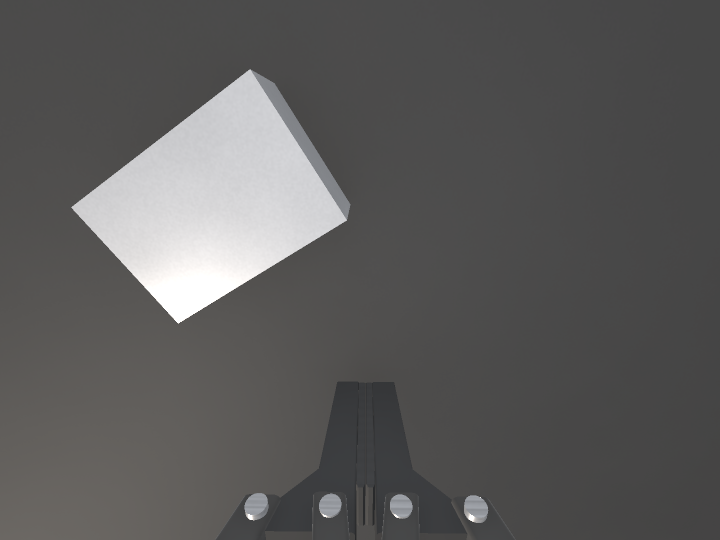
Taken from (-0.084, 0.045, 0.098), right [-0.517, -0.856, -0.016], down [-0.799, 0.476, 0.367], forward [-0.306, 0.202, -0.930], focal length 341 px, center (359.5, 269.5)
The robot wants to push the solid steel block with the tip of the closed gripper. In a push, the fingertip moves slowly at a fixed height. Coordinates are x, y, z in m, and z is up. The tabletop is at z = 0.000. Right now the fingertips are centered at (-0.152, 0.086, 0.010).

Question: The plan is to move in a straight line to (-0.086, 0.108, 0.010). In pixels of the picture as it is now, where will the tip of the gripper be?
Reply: (176, 267)

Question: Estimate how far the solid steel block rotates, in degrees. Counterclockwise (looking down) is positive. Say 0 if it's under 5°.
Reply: -33
